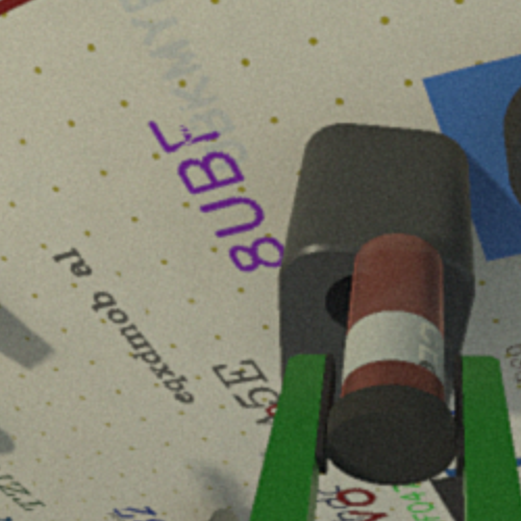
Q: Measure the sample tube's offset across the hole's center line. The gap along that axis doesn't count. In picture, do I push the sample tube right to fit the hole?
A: No

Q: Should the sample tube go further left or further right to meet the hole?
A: left

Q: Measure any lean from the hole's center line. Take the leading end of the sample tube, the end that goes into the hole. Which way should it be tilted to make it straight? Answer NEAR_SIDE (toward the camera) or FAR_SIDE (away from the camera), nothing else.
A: NEAR_SIDE

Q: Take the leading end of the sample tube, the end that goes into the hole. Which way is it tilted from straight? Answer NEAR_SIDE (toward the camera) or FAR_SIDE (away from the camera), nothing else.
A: FAR_SIDE

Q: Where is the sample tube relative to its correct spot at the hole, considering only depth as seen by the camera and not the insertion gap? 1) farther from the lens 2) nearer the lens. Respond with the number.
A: 2
